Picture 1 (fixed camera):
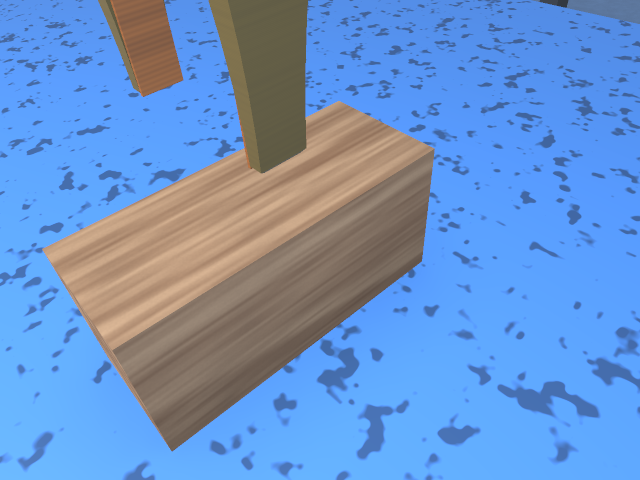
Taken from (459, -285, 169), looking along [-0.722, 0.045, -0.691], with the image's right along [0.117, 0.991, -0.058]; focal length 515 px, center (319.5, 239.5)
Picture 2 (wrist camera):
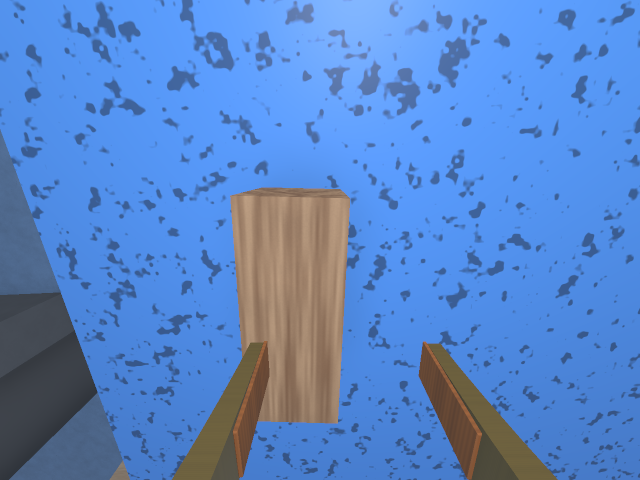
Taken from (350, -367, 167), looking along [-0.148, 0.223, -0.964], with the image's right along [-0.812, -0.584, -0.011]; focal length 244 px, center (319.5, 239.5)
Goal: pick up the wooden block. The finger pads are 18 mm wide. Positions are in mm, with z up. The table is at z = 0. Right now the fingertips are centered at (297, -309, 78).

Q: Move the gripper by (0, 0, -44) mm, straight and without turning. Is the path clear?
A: No

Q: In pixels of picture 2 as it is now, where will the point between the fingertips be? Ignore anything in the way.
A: (338, 305)

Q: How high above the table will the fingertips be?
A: 34 mm

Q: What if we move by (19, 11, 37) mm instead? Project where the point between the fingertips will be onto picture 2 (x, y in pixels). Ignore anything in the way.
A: (280, 446)

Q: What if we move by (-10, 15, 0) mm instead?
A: (342, 392)
